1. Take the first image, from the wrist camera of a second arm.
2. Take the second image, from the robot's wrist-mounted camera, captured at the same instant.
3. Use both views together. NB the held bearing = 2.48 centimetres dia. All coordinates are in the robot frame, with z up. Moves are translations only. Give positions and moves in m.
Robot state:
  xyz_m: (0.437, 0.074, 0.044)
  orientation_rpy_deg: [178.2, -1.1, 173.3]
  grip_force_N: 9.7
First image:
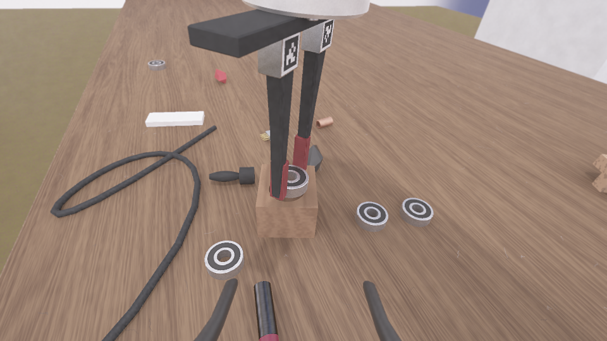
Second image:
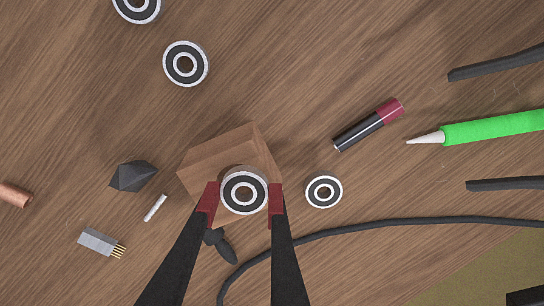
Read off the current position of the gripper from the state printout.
(0.437, 0.074, 0.044)
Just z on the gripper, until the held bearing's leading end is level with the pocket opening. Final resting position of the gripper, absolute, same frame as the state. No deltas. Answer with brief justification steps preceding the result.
Now at (0.437, 0.074, 0.044)
Move by (0.000, 0.000, -0.009)
x: 0.437 + 0.000 = 0.437
y: 0.074 + 0.000 = 0.074
z: 0.044 - 0.009 = 0.035
Answer: (0.437, 0.074, 0.035)
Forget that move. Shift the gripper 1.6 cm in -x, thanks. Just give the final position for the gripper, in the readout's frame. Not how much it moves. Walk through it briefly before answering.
Now at (0.437, 0.074, 0.044)
Move by (-0.016, 0.000, 0.000)
x: 0.437 - 0.016 = 0.421
y: 0.074 + 0.000 = 0.074
z: 0.044 + 0.000 = 0.044
Answer: (0.421, 0.074, 0.044)
